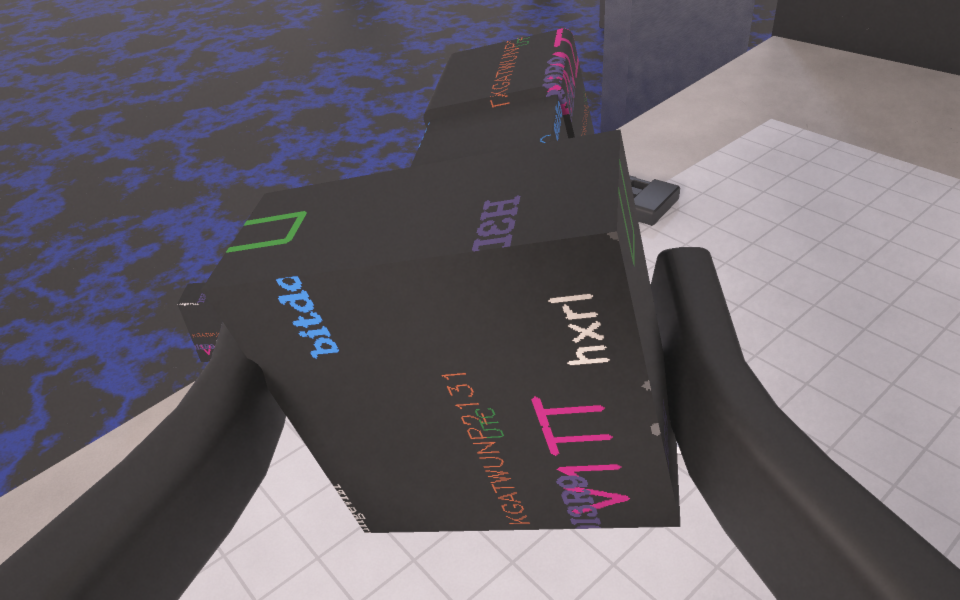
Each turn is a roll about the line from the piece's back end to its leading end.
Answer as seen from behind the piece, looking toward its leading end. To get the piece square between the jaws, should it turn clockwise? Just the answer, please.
Yes

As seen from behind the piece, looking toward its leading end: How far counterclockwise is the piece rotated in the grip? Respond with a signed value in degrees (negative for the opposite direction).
16.7

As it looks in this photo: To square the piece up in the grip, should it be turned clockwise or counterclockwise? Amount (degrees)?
Clockwise, 16.7°
